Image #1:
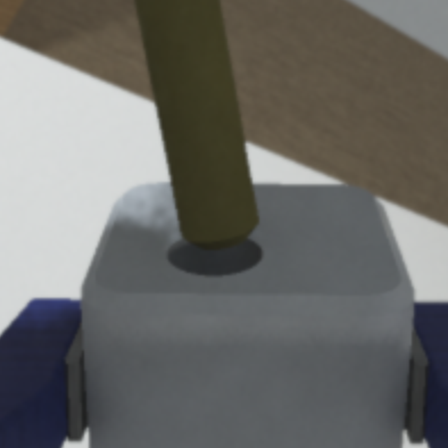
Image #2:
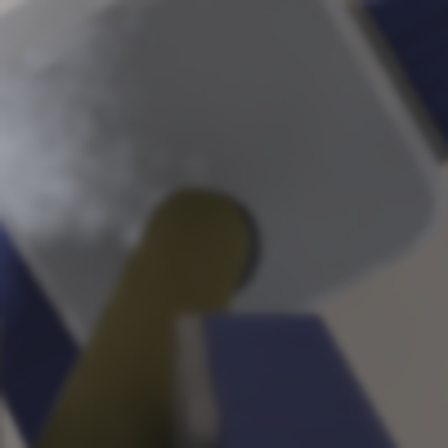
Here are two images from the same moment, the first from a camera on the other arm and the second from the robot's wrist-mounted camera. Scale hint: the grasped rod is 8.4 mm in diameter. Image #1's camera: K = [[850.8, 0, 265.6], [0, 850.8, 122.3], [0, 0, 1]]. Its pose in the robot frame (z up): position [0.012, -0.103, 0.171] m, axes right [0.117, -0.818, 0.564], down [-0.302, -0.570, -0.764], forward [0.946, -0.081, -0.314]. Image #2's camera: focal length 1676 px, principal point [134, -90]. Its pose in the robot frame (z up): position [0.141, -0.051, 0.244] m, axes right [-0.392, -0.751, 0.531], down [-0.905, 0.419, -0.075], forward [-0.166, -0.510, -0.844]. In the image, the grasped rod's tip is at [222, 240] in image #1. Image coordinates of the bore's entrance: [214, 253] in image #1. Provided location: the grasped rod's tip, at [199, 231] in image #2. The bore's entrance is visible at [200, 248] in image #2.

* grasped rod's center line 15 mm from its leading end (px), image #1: [196, 103]
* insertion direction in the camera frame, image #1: [-0.02, 0.95, 0.31]
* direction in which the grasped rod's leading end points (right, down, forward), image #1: [0.17, 0.96, 0.21]
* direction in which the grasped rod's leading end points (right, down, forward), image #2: [0.18, -0.17, 0.97]
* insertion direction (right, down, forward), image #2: [-0.03, -0.17, 0.99]
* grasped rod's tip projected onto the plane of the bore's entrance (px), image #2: [199, 228]
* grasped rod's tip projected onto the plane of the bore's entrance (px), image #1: [222, 246]
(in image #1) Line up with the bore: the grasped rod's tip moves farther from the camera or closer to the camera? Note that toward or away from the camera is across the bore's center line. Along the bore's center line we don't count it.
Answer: closer
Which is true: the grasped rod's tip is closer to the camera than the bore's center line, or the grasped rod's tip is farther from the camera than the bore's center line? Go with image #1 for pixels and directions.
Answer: farther
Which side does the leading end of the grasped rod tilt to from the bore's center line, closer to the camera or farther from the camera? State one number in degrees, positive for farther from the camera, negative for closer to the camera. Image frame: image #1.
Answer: -6
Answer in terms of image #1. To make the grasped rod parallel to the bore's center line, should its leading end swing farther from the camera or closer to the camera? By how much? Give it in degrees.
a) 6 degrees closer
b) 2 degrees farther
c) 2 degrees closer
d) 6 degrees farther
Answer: d
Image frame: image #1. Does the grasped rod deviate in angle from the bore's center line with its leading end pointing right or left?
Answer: right
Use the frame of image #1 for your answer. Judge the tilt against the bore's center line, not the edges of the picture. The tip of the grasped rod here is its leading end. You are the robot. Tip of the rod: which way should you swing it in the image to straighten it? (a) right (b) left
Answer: b
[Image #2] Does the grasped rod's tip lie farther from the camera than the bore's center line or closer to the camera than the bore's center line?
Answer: closer
